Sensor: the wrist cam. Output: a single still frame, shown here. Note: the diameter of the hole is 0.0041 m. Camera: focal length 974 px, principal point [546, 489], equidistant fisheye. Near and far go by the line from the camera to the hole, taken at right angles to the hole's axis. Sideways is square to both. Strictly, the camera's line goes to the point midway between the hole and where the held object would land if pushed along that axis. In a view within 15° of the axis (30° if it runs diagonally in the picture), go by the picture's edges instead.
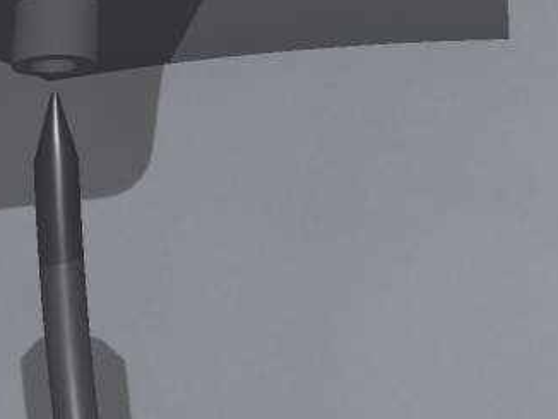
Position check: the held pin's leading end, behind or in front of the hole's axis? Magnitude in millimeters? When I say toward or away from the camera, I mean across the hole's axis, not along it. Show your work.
Tip at [54, 92], hole at [54, 66]
Gap along the axis ≈ 3.4 mm
Pushed straight in, it lands at [56, 52]
Its miss has a component of 13.8 px toward the viewer
Scale that way ≈ 3.21 px/mm
Offset = 13.8 / 3.21 = 4.3 mm
So: in front, 4.3 mm

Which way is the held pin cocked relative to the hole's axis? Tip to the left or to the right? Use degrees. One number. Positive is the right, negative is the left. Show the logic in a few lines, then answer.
Tip at [54, 92]
20 mm back along its center line: [68, 344]
If it were straight, that would be at [56, 345]
The difference has a component of 11.3 px to the right
At about 12.42 px/mm, that's 11.3 / 12.42 = 0.9 mm
Its tail end leans asin(0.9 / 20) = 3° that way, so its tip points to the left
So: -3
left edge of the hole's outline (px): [30, 66]
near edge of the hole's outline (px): [54, 59]
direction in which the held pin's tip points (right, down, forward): [-0.06, -0.98, -0.20]
